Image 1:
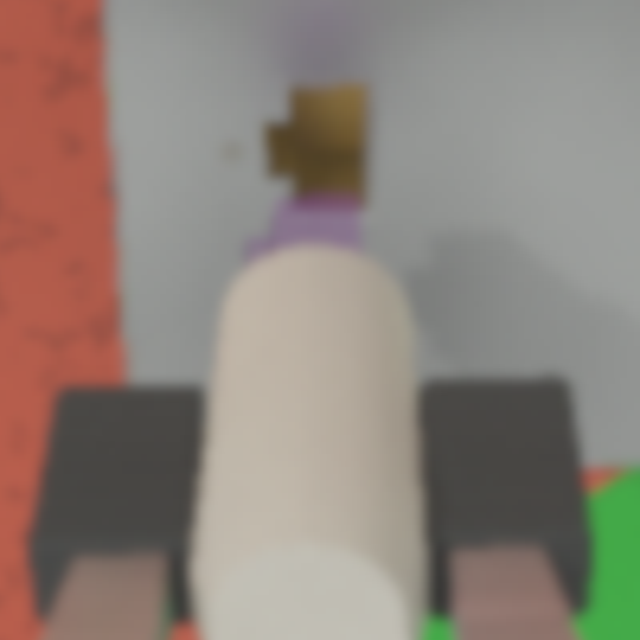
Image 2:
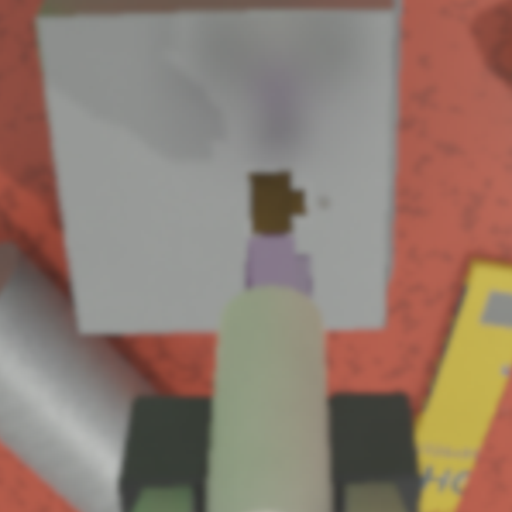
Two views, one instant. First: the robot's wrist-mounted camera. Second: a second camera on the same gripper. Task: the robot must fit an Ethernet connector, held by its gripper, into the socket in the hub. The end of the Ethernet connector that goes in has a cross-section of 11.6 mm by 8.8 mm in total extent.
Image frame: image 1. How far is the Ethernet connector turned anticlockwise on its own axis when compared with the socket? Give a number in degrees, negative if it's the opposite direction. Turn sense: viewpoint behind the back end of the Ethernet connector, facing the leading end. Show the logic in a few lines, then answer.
Across its leading end, its midline runs from (263, 264) to (375, 262)
Matched to the socket, that would run from (263, 264) to (375, 262)
So it's rolled about 0°
Answer: 0
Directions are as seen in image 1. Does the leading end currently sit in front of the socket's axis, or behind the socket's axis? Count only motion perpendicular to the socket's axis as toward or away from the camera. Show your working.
Image 1: leading end at (319, 263), socket at (328, 148)
Image 2: leading end at (272, 269), socket at (270, 203)
Let g be the gap along the axis, d the offset away from image 1's camera, and s the offset to the right in image 1
s ≈ -0.4 mm
In image 1 it looks 9.0 mm out along the axis: 0.36 g + 0.93 d = 9.0
In image 2 it looks 9.3 mm out along the axis: 0.53 g - 0.85 d - 0.01 s = 9.3
Solving: g = 20.4 mm, d = 1.8 mm
Answer: Behind
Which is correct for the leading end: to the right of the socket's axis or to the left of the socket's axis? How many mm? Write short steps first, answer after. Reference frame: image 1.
Leading end at (319, 263), socket at (328, 148)
Gap along the axis ≈ 20.3 mm
Pushed straight in, it lands at (323, 167)
Its miss has a component of 4.9 px to the left
Scale that way ≈ 11.52 px/mm
Offset = 4.9 / 11.52 = 0.4 mm
Answer: Left, 0.4 mm
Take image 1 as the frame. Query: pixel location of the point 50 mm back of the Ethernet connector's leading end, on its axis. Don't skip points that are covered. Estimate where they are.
(309, 613)
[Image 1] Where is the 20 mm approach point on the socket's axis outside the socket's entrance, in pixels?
(325, 241)
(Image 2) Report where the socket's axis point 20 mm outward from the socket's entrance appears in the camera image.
(269, 277)
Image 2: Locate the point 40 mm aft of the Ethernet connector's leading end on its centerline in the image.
(270, 468)
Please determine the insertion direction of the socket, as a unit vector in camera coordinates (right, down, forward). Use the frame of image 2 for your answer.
[-0.04, -0.57, 0.82]
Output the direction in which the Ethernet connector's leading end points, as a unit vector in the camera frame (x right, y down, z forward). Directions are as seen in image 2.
[-0.04, -0.57, 0.82]
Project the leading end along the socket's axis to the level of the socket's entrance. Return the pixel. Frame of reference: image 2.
(273, 193)
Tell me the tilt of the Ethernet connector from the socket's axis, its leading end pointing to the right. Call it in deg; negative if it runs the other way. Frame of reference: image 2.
0
